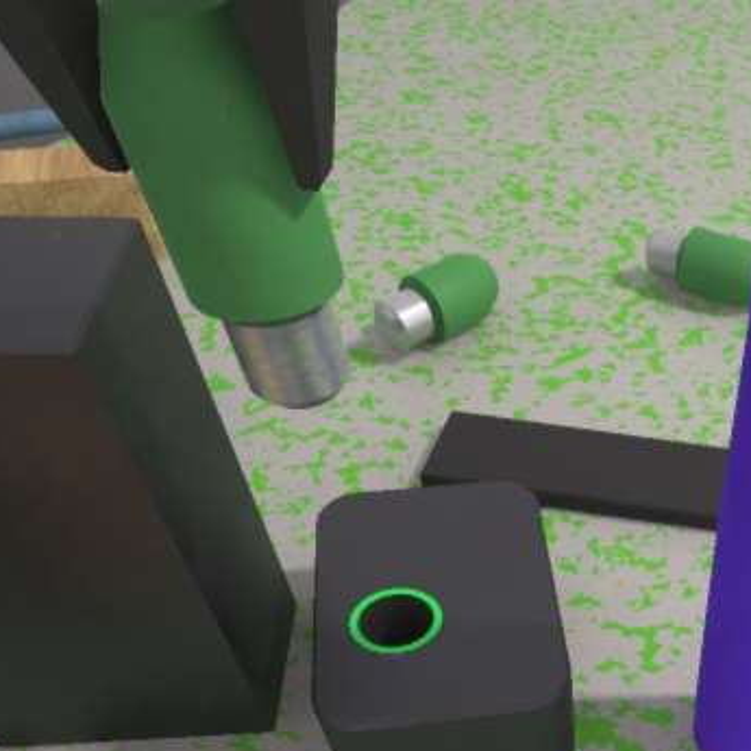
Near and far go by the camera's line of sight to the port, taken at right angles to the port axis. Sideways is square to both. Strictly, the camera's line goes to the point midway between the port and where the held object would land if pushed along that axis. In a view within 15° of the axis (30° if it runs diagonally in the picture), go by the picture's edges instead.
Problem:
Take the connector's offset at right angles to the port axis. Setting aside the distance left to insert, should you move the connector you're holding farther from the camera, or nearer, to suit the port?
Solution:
Farther
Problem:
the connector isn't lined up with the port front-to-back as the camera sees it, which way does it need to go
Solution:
back, away from the camera
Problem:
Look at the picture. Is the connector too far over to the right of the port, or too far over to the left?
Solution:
left
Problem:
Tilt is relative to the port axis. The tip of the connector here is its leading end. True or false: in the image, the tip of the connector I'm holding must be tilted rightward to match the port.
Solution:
False
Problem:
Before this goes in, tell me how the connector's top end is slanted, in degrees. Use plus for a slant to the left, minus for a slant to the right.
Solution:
+2°
